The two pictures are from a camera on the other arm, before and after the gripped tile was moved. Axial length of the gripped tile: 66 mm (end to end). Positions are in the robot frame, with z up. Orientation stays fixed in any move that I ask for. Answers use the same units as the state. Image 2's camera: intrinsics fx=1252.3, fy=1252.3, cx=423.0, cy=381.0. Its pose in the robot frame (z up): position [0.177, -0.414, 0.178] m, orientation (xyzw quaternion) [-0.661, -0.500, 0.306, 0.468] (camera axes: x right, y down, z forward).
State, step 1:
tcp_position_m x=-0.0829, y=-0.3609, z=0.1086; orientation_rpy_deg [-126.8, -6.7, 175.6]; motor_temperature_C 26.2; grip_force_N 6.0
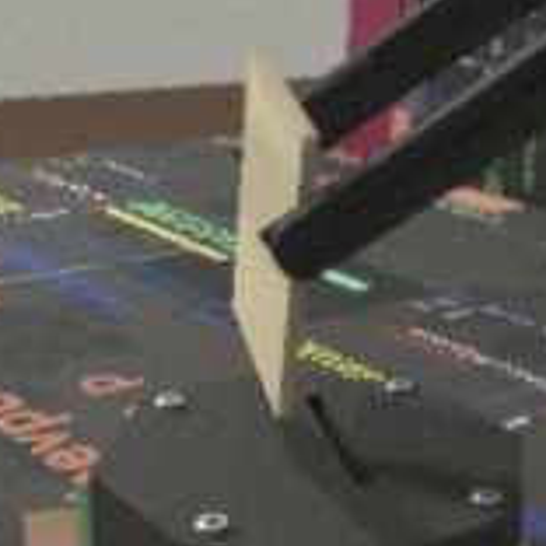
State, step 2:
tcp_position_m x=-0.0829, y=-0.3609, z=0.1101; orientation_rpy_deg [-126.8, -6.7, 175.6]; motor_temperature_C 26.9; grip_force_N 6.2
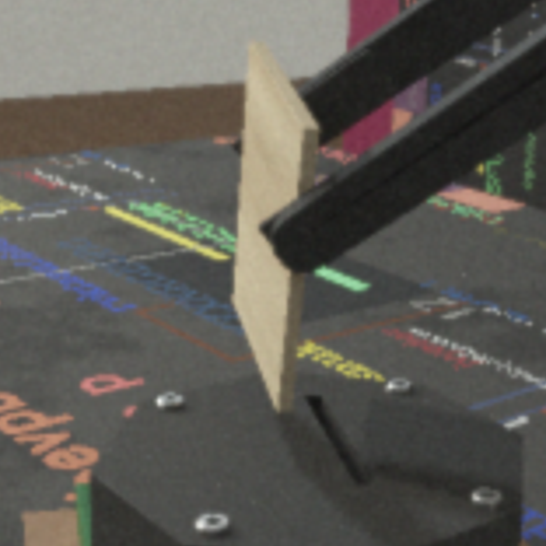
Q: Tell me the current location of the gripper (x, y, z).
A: x=-0.0829, y=-0.3609, z=0.1101
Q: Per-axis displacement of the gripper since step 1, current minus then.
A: x=0.0000, y=0.0000, z=0.0015
